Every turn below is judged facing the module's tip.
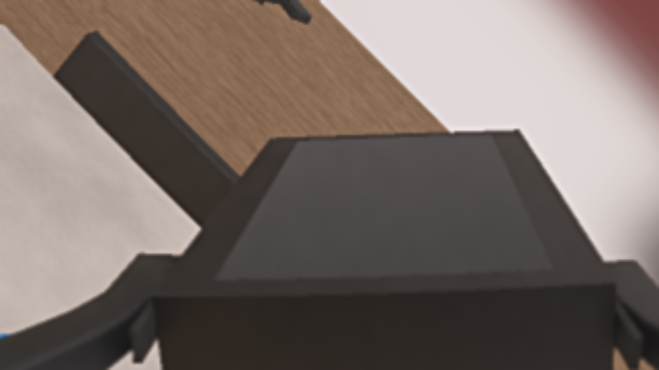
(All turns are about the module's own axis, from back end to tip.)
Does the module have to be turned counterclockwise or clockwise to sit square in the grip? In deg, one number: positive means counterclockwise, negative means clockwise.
3
